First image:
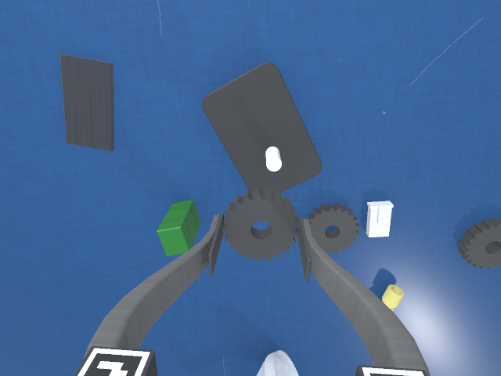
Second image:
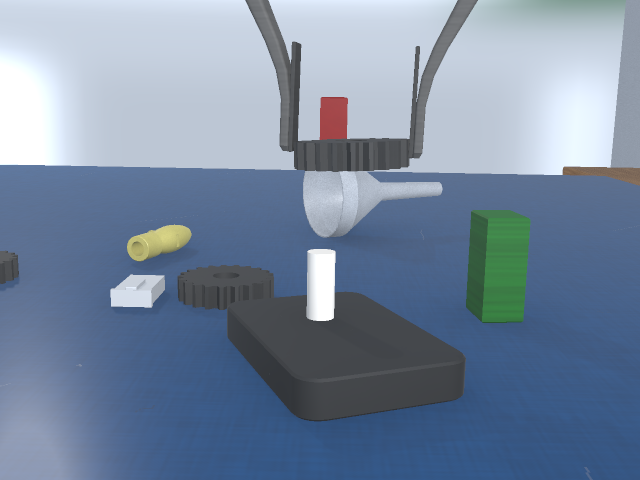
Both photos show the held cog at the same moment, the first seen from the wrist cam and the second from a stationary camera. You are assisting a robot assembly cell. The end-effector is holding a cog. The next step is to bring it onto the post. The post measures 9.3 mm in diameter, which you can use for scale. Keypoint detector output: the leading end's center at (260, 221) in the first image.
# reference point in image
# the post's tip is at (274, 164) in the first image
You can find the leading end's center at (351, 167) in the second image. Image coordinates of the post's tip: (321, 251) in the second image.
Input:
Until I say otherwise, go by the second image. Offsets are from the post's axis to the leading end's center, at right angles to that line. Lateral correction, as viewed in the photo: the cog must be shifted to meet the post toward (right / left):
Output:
Left
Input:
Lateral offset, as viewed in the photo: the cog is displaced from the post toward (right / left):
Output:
Right
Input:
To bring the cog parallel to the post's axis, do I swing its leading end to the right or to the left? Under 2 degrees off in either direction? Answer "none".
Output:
left
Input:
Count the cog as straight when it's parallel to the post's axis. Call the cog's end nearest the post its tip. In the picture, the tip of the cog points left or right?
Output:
right
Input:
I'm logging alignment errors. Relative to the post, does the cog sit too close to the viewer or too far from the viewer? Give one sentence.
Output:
It sits too far from the viewer.
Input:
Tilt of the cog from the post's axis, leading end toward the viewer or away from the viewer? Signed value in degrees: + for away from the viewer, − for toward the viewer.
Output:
-1
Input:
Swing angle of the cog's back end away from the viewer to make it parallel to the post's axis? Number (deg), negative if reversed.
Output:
-1
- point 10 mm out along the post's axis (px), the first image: (274, 169)
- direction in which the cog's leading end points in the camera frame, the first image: [-0.01, -0.41, 0.91]
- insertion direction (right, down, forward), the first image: [0.03, -0.40, 0.92]
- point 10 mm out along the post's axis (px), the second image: (322, 221)
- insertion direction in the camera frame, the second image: [-0.02, 0.98, 0.19]
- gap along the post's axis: 2.60 cm
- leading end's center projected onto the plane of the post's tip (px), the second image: (349, 238)
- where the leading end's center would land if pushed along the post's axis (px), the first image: (260, 200)
